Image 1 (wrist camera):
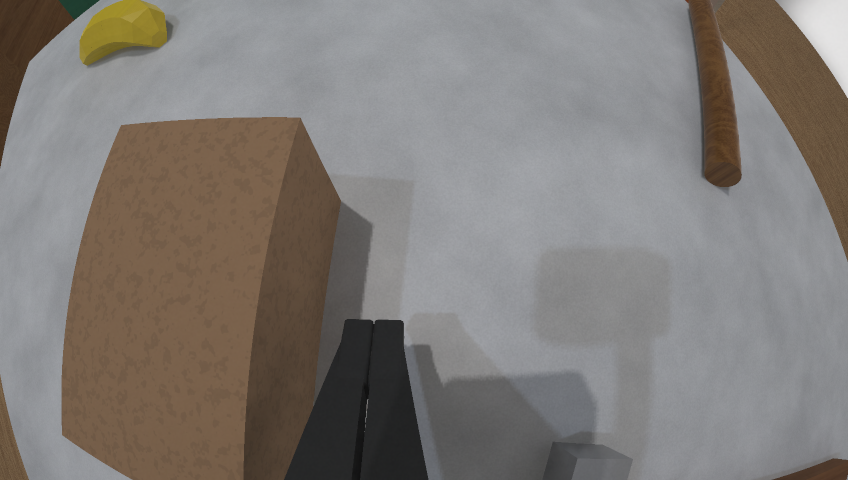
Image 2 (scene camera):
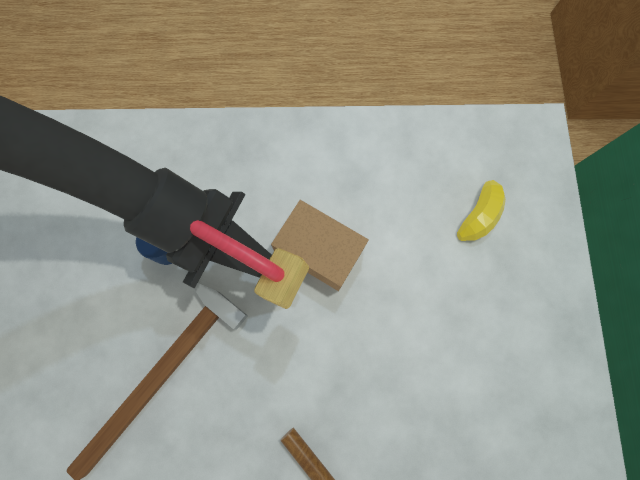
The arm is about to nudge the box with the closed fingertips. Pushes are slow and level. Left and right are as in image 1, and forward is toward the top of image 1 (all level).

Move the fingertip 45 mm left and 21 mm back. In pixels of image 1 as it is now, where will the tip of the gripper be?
[214, 394]

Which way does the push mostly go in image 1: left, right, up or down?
left

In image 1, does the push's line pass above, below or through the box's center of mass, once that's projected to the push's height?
Below it

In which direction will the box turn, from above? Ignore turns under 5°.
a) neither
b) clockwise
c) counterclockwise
b

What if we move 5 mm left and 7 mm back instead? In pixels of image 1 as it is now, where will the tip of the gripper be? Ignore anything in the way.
[355, 355]

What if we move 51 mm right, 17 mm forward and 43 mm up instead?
[661, 204]

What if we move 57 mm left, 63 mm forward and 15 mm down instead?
[235, 146]

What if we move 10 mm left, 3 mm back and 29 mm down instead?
[355, 339]
